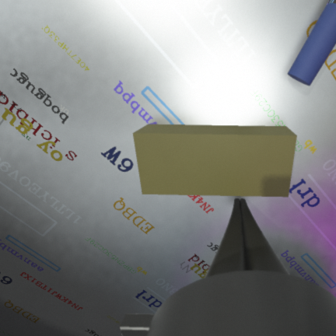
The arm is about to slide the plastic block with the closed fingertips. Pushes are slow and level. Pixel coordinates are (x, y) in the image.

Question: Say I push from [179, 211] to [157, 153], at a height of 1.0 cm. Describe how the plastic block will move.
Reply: It slides, and turns clockwise by about 30° (seen from above).

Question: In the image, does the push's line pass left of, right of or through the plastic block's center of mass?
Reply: Left of it

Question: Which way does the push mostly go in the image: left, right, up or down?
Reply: up
